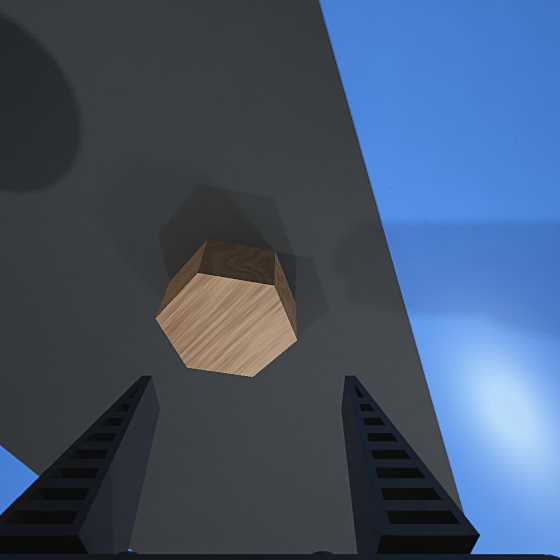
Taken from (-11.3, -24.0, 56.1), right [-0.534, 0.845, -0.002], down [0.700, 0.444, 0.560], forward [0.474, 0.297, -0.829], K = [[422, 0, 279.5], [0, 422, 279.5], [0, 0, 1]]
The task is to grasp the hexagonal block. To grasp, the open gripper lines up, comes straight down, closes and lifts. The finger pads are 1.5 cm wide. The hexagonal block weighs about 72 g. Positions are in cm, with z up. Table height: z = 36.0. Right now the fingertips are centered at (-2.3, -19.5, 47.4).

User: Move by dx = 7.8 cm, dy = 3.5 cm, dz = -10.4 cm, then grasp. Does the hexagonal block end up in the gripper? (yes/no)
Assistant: no

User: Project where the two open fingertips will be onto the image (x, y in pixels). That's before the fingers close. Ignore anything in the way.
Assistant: (200, 354) and (292, 354)
